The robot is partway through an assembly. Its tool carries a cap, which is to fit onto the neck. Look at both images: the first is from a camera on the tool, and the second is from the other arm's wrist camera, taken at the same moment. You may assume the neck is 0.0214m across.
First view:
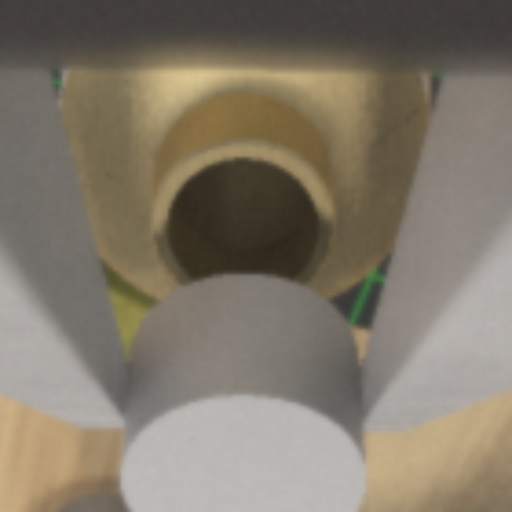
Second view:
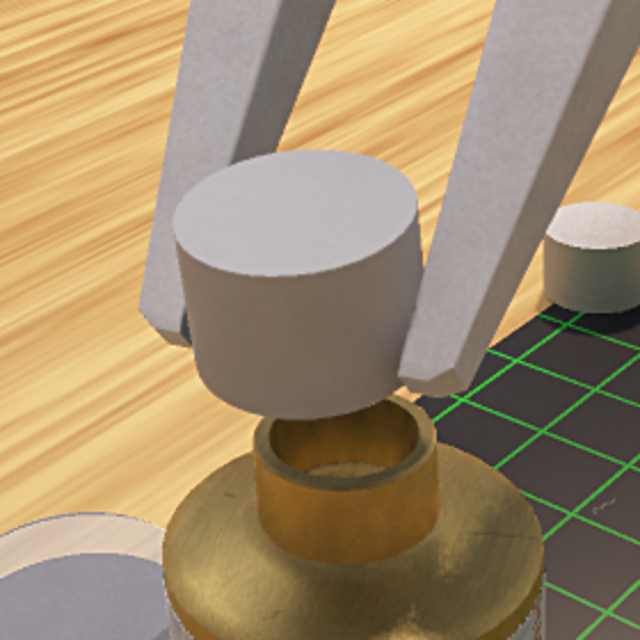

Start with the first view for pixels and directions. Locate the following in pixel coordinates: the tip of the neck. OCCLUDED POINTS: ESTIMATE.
[243, 230]
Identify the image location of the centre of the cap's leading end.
[244, 365]
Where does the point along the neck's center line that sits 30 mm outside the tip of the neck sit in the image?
[242, 400]
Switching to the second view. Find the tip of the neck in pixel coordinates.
[343, 433]
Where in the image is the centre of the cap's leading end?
[311, 348]
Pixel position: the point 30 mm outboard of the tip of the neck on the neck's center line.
[329, 199]
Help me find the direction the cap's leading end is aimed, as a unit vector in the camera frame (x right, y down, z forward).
[0.13, 0.89, 0.44]
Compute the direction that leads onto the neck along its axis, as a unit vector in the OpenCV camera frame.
[0.08, 0.92, 0.37]
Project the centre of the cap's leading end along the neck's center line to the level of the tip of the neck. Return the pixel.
[319, 466]
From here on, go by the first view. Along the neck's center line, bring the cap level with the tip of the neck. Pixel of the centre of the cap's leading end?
[244, 283]
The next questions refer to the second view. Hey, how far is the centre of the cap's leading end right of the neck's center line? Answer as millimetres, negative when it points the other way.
-3
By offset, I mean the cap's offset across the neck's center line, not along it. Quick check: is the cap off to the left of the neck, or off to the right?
It's off to the left.
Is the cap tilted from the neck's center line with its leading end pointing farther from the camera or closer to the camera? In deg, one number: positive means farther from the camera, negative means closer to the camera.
5
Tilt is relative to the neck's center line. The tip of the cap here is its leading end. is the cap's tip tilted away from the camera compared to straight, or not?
yes
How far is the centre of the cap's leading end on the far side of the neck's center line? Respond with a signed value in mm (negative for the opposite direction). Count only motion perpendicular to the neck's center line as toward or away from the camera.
-6
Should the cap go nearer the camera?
No
